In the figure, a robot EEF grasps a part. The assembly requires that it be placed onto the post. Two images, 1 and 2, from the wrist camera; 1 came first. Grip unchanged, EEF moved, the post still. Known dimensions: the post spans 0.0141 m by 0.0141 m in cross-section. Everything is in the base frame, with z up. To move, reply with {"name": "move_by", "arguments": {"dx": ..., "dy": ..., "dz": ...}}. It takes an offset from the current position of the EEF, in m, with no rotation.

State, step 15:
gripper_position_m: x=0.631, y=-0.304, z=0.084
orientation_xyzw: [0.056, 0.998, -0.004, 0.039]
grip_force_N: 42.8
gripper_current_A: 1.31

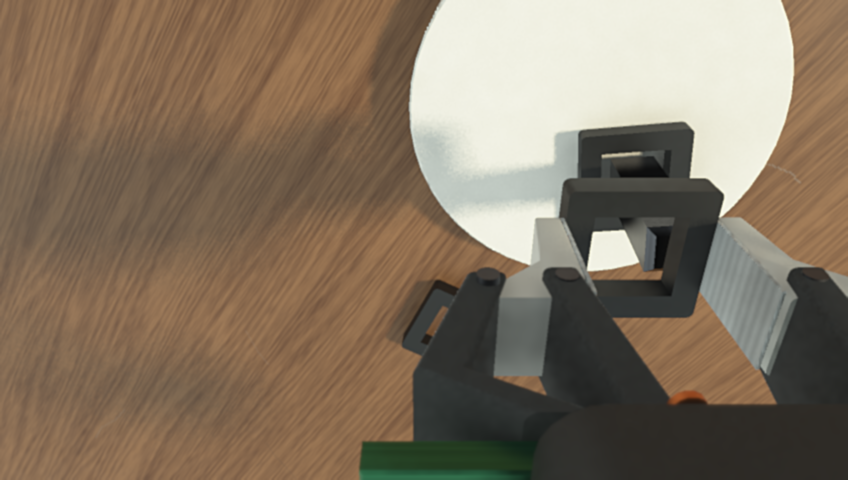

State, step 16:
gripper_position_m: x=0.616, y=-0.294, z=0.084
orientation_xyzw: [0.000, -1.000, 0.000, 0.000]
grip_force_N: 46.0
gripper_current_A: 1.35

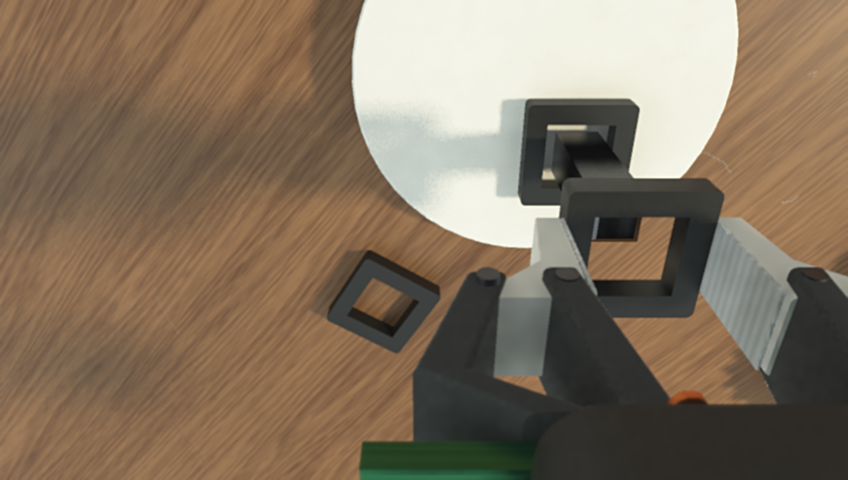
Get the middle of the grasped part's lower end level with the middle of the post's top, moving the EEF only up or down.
{"name": "move_by", "arguments": {"dx": 0.000, "dy": 0.000, "dz": -0.008}}
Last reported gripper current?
1.35 A
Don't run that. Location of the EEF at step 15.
x=0.631, y=-0.304, z=0.084
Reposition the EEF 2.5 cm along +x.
{"name": "move_by", "arguments": {"dx": 0.025, "dy": 0.000, "dz": 0.000}}
